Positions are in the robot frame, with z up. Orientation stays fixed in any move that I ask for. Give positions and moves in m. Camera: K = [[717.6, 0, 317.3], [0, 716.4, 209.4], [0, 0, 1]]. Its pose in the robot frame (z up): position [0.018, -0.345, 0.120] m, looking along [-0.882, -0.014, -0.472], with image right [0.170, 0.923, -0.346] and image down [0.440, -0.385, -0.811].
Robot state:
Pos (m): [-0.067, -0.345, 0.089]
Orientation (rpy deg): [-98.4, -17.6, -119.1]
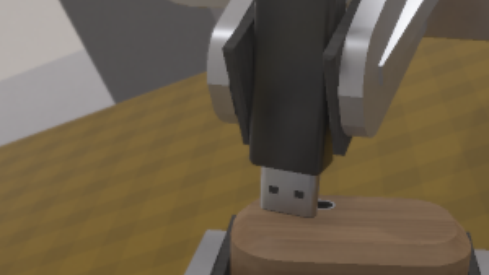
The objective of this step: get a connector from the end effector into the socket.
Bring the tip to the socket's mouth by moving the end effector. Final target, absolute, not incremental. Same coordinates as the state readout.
[-0.070, -0.343, 0.088]
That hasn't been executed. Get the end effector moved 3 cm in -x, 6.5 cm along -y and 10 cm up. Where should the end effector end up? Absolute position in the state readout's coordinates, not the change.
[-0.097, -0.410, 0.189]
